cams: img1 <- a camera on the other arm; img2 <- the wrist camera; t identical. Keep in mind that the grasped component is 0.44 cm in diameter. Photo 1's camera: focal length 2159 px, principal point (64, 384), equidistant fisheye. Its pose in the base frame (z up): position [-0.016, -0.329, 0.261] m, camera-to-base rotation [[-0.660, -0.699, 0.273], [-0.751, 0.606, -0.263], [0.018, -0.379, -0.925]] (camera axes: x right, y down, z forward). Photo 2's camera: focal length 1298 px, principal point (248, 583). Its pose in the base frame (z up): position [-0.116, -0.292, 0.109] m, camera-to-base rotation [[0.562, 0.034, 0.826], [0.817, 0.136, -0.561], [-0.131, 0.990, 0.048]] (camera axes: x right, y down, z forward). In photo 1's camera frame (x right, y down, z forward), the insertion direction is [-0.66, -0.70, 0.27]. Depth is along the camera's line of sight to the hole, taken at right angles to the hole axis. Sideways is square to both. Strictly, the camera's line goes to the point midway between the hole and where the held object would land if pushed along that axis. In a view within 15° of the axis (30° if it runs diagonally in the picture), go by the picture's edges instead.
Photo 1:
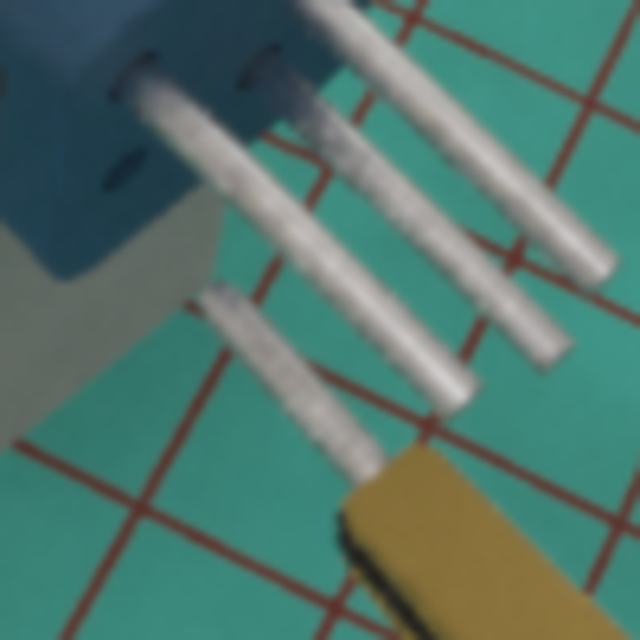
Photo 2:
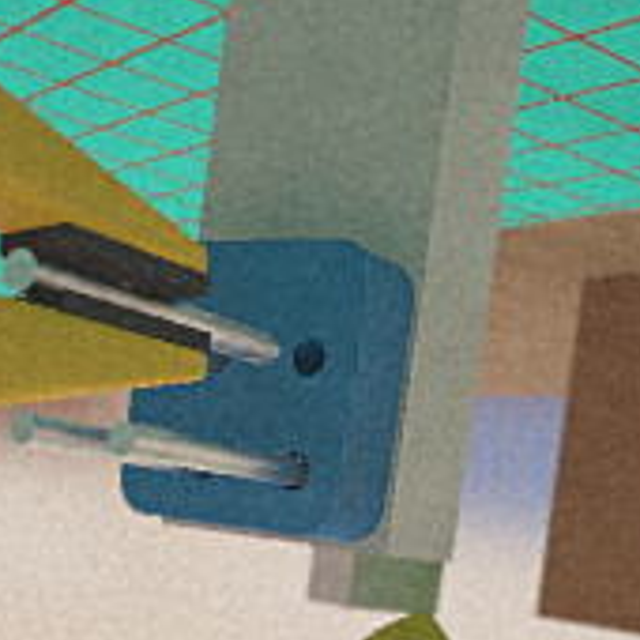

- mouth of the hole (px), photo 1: (125, 169)
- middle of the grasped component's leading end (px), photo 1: (209, 290)
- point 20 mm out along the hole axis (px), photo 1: (272, 318)
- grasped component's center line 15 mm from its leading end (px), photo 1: (317, 412)
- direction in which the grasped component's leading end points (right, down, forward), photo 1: [-0.61, -0.73, 0.31]
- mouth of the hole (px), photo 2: (309, 357)
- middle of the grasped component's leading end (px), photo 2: (270, 351)
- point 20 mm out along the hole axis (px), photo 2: (232, 331)
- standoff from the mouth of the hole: 14.7 mm
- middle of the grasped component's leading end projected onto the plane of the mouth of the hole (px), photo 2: (324, 369)
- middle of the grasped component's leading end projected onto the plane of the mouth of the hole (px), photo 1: (101, 180)
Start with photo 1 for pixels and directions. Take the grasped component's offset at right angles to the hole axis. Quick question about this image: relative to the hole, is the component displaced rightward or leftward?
It's displaced leftward.
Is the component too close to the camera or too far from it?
Too close
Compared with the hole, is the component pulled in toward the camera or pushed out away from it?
Pulled in
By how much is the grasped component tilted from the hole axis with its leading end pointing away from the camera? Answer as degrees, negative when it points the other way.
+2
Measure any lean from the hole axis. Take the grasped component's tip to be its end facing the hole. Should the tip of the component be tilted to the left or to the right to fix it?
The tip should be tilted to the left.
